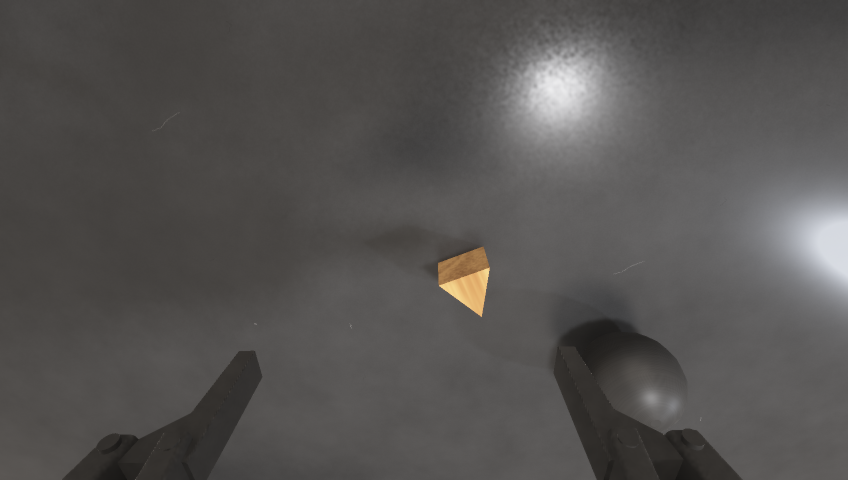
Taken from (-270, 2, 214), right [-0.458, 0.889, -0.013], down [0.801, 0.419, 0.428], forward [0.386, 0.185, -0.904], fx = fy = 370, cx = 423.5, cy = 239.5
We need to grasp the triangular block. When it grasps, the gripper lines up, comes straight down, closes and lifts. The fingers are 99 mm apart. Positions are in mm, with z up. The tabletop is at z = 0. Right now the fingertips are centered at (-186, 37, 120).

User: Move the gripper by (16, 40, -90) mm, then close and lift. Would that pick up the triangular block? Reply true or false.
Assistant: false
